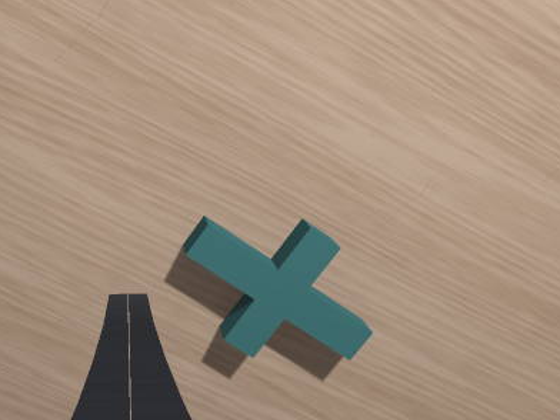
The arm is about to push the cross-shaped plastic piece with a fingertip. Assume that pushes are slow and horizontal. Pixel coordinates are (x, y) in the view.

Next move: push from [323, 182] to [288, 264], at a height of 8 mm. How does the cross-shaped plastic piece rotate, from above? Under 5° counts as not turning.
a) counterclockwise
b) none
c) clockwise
b
